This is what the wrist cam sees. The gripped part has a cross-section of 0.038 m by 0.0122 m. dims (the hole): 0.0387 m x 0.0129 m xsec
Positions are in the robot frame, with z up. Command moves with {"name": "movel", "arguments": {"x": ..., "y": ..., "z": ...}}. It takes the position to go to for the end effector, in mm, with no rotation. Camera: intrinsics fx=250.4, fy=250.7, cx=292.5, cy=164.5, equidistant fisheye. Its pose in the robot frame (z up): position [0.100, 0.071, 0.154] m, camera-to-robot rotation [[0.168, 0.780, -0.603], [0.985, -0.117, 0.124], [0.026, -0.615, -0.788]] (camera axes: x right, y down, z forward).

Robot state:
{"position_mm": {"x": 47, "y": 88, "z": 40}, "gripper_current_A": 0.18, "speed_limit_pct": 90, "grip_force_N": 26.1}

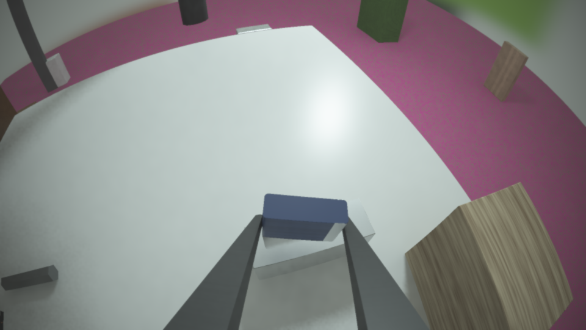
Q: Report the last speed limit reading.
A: 90%

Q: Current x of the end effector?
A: 47

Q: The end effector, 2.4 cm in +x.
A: {"name": "movel", "arguments": {"x": 71, "y": 88, "z": 40}}
